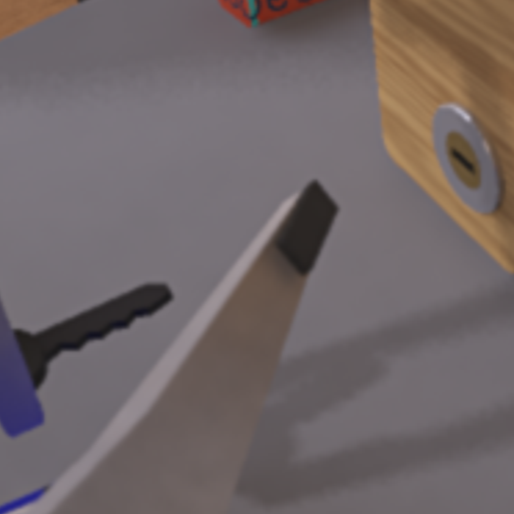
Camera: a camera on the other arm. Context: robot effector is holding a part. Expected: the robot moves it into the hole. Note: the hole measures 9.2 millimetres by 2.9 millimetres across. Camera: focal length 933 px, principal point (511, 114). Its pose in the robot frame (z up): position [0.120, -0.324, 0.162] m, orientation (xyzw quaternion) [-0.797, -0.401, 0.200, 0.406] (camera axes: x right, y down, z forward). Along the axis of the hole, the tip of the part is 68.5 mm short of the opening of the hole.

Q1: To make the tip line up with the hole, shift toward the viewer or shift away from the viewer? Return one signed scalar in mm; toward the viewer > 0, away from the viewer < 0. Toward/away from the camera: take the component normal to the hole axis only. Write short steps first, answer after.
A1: Tip at (170, 291), hole at (463, 160)
Gap along the axis ≈ 68.5 mm
Pushed straight in, it lands at (465, 158)
Its miss has a component of 2.8 px toward the viewer
Scale that way ≈ 1.88 px/mm
Offset = 2.8 / 1.88 = 1.5 mm
Final answer: -1.5
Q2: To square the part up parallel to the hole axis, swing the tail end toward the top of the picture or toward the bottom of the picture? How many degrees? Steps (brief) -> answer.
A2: Tip at (170, 291)
20 mm back along its center line: (62, 340)
If it were straight, that would be at (62, 340)
The difference has a component of 0.9 px toward the bottom of the picture
At about 5.53 px/mm, that's 0.9 / 5.53 = 0.2 mm
Its tail end leans asin(0.2 / 20) = 1° that way, so its tip points toward the top of the picture
Final answer: Up, 1 deg
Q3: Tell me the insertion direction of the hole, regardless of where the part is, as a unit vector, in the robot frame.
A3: [0.00, 1.00, 0.00]
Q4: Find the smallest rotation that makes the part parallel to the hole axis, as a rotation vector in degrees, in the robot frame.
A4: [0, 0, -1]
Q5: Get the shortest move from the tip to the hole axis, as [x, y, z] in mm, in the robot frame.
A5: [-0.9, 0.0, -1.2]
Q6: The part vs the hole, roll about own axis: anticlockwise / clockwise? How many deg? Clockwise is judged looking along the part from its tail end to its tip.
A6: Hard to tell from this view: probably between 13 deg clockwise and 17 deg anticlockwise. I'd look again from closer, or from another side.
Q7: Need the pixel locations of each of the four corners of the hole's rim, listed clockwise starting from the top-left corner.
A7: (451, 145), (474, 165), (474, 175), (452, 155)
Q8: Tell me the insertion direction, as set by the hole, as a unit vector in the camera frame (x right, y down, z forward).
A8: [0.80, -0.35, 0.49]
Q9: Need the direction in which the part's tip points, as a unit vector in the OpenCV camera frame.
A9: [0.79, -0.36, 0.49]
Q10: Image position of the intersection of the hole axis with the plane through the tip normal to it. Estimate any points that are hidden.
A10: (170, 292)
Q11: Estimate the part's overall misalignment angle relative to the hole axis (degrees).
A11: 1 deg
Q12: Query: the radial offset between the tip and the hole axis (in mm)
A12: 1.5 mm
